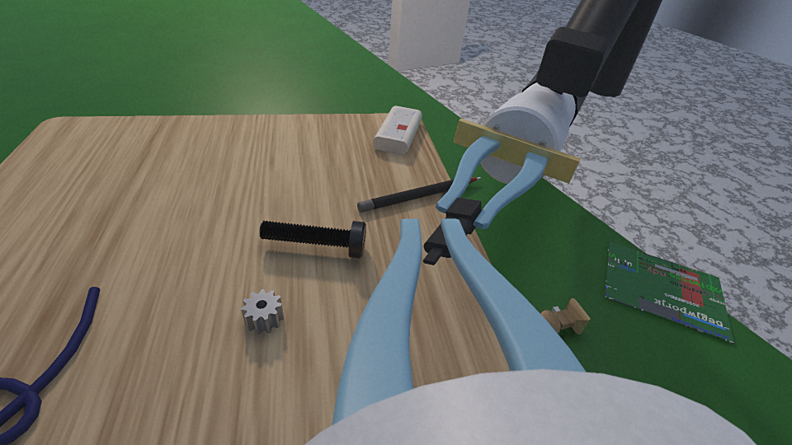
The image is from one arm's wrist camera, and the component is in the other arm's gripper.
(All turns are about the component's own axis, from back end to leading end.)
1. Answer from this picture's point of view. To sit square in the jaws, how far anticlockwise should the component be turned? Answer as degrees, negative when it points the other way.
-16

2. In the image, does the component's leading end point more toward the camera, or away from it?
toward
